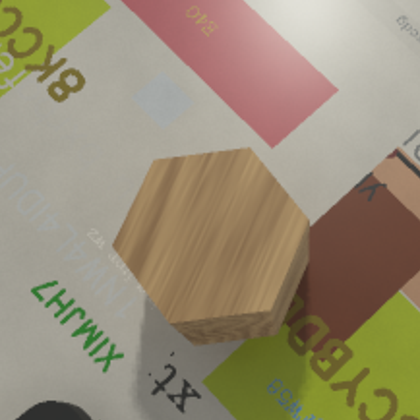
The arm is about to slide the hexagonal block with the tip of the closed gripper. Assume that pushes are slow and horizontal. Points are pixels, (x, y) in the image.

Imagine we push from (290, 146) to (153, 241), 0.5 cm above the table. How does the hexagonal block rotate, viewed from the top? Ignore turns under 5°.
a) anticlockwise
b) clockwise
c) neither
a
